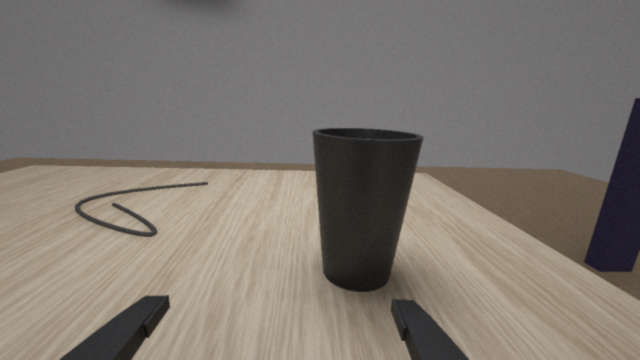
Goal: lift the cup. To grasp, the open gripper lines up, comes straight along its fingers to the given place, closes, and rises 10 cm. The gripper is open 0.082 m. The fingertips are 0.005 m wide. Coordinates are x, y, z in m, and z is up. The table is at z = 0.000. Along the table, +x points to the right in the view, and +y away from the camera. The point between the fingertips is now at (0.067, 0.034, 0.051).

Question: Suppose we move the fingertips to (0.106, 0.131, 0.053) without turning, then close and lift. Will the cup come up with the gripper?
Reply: Yes

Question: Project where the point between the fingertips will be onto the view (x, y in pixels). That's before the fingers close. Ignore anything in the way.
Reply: (355, 207)

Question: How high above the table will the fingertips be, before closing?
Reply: 0.053 m

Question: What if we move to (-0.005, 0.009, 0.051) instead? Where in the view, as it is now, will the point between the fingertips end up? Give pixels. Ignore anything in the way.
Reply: (14, 356)

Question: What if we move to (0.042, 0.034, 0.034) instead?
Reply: (216, 337)
